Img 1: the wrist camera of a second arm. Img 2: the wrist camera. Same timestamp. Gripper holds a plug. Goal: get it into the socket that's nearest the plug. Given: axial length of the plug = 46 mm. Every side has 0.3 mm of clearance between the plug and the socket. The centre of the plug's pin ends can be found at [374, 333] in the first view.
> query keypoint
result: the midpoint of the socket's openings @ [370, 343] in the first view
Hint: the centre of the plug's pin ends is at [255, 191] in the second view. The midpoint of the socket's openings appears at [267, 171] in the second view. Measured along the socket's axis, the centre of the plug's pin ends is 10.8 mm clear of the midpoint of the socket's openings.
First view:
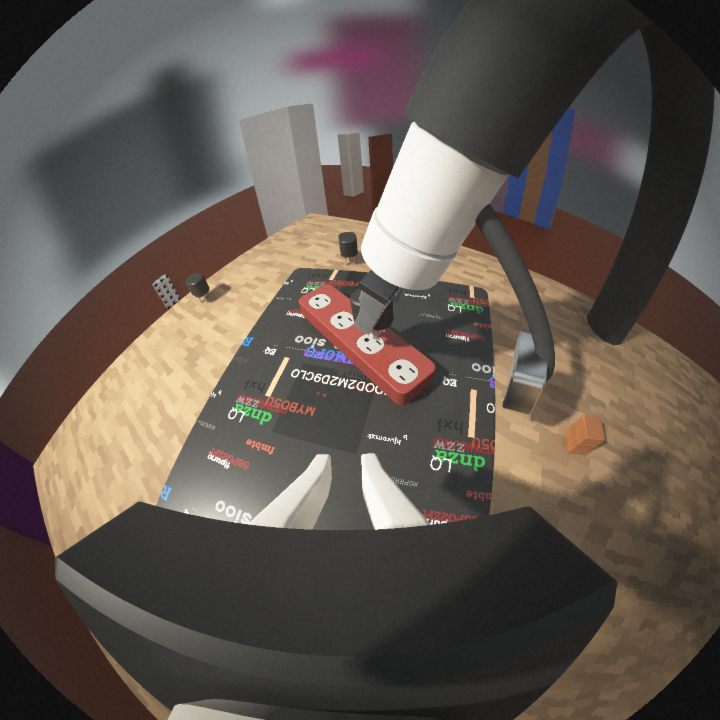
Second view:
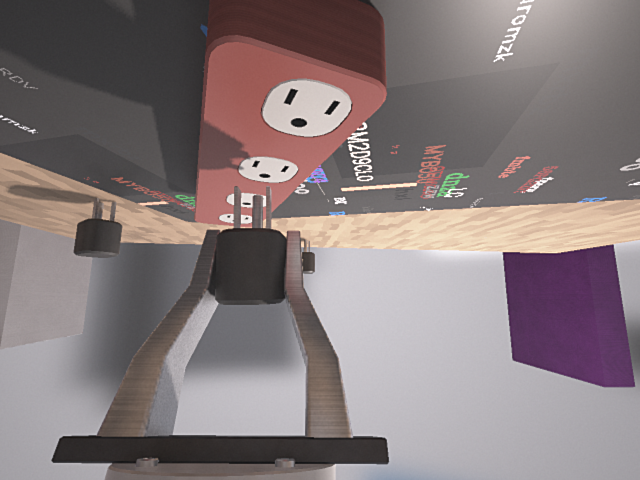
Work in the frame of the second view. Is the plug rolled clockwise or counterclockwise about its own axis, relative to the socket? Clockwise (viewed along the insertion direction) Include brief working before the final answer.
Across its leading end, its midline runs from [238, 192] to [272, 191]
Matched to the socket, that would run from [238, 190] to [271, 193]
So it's rolled about 21° counterclockwise
Answer: Counterclockwise
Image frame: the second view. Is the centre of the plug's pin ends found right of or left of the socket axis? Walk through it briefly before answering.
Leading end at [255, 191], socket at [267, 171]
Gap along the axis ≈ 10.8 mm
Pushed straight in, it lands at [256, 168]
Its miss has a component of 11.3 px left
Scale that way ≈ 2.32 px/mm
Offset = 11.3 / 2.32 = 4.9 mm
Answer: Left
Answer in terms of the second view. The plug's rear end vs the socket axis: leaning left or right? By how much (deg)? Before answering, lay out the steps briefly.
Leading end at [255, 191]
30 mm back along its center line: [254, 262]
If it were straight, that would be at [252, 261]
The difference has a component of 2.2 px right
At about 2.47 px/mm, that's 2.2 / 2.47 = 0.9 mm
Its rear end leans asin(0.9 / 30) = 2° that way, so its leading end points left
Answer: Right, 2 degrees
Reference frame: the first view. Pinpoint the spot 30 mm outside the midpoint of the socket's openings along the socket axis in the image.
[369, 321]
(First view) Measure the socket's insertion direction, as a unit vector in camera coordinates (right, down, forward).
[0.07, 0.63, 0.78]
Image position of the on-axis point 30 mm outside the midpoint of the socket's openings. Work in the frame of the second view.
[265, 237]
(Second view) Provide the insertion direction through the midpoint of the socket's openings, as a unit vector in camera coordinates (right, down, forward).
[0.01, -0.99, 0.16]
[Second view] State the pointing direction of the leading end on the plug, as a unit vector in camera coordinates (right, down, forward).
[-0.01, -0.99, 0.13]
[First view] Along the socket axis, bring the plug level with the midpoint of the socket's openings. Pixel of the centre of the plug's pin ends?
[375, 341]
